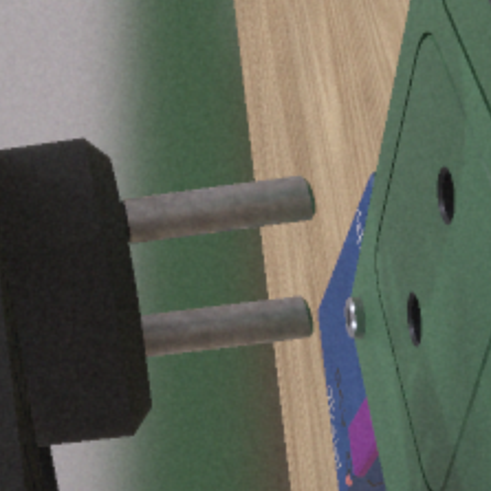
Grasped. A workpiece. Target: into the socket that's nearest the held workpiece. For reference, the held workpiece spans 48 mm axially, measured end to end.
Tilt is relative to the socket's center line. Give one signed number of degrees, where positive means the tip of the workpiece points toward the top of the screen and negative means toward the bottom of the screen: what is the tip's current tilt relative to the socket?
11
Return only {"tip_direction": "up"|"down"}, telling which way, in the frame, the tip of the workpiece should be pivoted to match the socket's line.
{"tip_direction": "down"}
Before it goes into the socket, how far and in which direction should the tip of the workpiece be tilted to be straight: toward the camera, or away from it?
2° toward the camera
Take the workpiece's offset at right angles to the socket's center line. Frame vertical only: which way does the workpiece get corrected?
Toward the top
